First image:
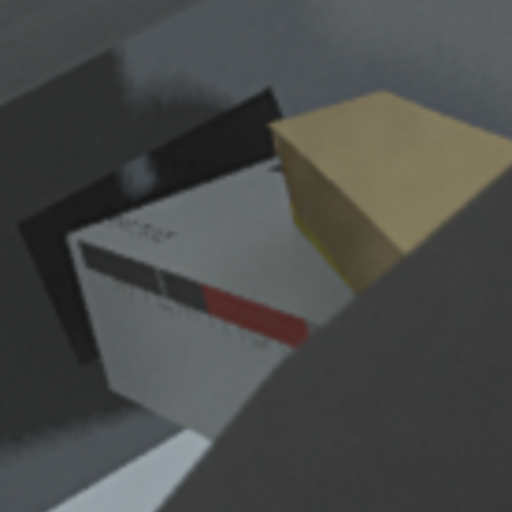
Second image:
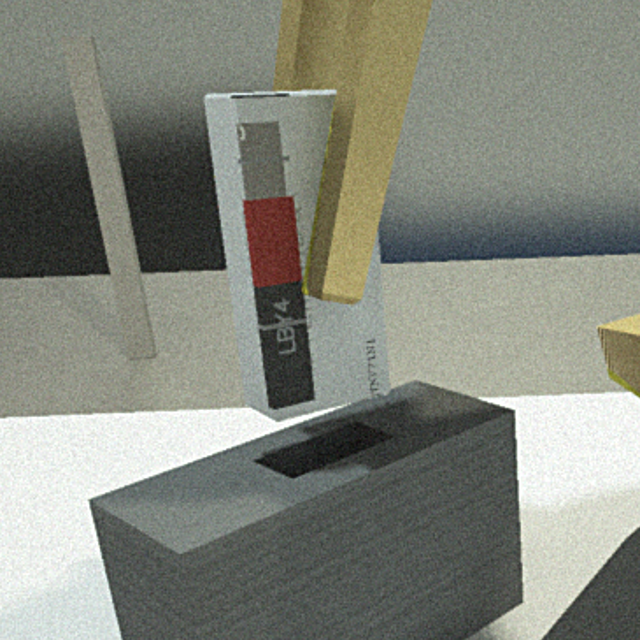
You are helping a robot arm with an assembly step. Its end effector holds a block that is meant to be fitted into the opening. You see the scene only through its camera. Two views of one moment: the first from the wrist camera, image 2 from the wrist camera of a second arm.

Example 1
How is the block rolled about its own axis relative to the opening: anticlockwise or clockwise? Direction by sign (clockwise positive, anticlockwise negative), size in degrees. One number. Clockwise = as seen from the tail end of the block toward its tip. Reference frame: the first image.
7.9
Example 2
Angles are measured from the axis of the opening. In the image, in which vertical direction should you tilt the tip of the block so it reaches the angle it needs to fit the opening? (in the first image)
Down
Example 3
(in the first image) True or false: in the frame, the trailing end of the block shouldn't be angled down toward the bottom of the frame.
True
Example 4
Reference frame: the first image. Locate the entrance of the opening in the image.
(177, 225)
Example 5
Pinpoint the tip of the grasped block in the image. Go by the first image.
(226, 258)
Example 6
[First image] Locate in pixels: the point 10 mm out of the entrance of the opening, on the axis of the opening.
(221, 235)
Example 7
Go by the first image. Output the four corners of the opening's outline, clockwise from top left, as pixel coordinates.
(16, 224), (270, 86), (327, 226), (80, 368)
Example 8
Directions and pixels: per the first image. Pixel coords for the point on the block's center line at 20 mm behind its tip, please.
(326, 289)
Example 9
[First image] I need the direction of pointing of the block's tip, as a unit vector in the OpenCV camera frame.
[-0.36, -0.10, 0.93]
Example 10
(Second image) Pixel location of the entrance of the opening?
(326, 448)
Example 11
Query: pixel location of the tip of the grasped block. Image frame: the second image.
(319, 400)
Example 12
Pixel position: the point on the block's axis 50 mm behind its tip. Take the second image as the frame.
(296, 180)
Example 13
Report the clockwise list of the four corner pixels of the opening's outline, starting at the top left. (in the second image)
(252, 461), (355, 421), (397, 436), (292, 479)
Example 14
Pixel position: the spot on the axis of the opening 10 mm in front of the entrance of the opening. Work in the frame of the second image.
(321, 409)
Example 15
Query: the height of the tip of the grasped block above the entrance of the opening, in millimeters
11.5 mm
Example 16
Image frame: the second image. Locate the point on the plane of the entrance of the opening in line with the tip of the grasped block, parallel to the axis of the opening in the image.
(325, 445)
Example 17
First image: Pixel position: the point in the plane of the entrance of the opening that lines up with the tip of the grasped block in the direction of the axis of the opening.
(175, 245)
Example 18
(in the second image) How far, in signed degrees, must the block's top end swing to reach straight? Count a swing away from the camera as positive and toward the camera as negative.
-1.5°
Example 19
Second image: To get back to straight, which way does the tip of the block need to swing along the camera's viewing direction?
Away from the camera
